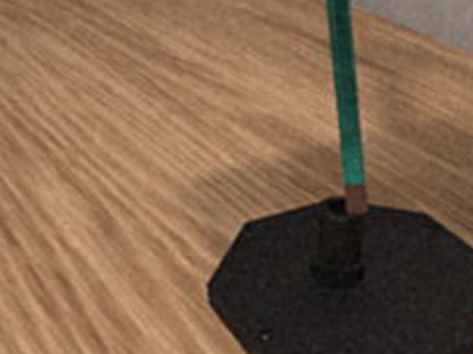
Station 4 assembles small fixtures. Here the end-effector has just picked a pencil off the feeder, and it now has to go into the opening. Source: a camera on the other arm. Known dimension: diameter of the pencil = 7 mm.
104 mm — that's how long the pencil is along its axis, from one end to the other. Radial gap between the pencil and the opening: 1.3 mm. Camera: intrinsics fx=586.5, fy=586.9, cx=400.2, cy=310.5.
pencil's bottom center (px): [357, 213]
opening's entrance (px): [340, 207]
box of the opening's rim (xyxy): [327, 200, 354, 214]
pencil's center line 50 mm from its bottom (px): [342, 48]
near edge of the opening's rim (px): [340, 214]
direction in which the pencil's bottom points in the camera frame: [0.06, 0.90, 0.43]
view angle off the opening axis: 59.3 deg
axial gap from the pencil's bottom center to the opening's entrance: 6.6 mm
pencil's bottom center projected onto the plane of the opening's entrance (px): [356, 230]
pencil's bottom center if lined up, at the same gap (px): [341, 190]

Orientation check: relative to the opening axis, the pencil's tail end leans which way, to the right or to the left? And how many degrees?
left, 9.0 deg

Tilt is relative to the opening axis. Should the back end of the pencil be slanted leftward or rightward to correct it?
It should be slanted rightward.

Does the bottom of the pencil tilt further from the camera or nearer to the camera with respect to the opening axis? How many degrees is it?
nearer, 15.1 deg

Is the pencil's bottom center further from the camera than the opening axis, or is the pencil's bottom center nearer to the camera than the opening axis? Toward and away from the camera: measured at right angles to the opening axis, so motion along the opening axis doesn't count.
nearer
